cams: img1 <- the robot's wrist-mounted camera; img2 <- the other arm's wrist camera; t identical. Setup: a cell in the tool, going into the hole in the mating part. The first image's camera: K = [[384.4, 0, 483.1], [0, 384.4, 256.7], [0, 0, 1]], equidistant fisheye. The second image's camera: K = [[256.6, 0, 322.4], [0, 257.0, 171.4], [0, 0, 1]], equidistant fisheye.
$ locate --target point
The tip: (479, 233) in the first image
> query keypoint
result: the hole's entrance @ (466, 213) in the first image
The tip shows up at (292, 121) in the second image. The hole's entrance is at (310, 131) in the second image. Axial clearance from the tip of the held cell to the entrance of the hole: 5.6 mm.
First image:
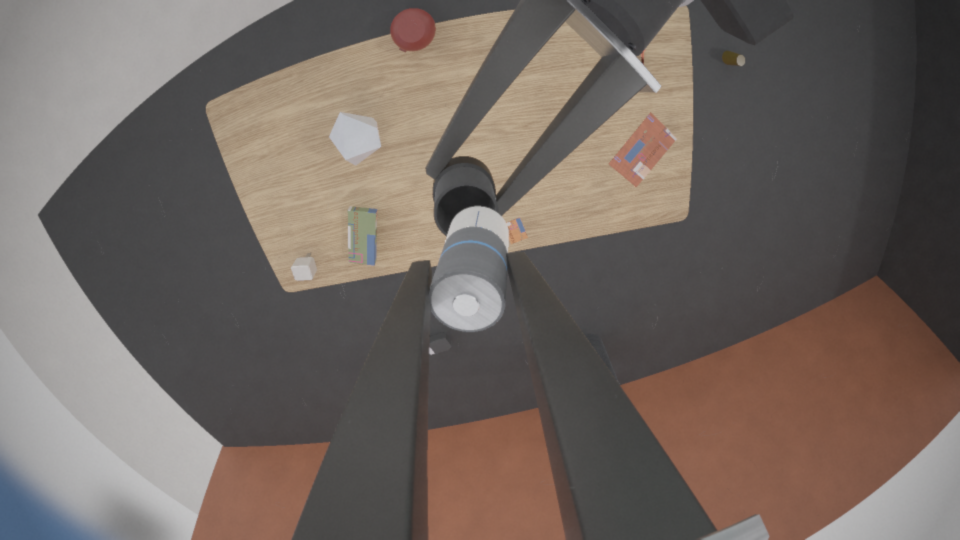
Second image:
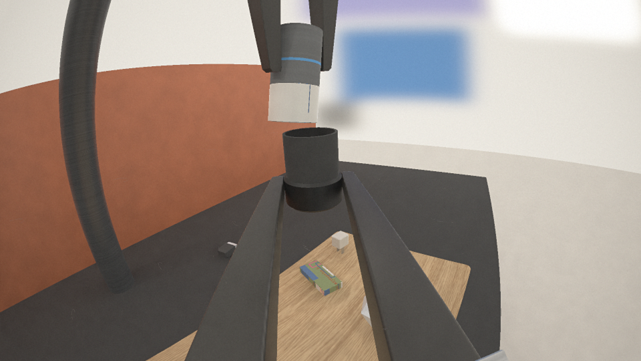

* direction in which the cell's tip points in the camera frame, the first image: [0.08, -0.52, 0.85]
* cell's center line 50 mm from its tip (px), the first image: (466, 303)

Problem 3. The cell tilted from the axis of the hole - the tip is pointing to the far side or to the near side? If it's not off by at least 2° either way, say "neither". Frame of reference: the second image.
near side
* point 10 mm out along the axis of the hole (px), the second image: (308, 112)

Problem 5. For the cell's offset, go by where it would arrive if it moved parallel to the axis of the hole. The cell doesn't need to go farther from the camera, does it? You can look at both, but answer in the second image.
No, it doesn't.
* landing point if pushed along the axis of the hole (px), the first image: (478, 227)

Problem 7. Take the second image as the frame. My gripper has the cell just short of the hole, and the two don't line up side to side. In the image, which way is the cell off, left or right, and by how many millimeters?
Left, 8.7 mm
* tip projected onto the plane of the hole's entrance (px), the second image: (293, 132)
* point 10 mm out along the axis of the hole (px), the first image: (467, 223)
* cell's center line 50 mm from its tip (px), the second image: (298, 30)

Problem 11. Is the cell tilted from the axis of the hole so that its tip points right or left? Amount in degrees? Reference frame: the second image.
left, 6.7°
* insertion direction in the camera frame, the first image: [-0.08, -0.51, 0.86]

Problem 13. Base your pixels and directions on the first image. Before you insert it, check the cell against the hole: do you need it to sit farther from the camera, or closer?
Closer

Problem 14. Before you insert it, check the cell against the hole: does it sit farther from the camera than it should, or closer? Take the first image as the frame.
Farther
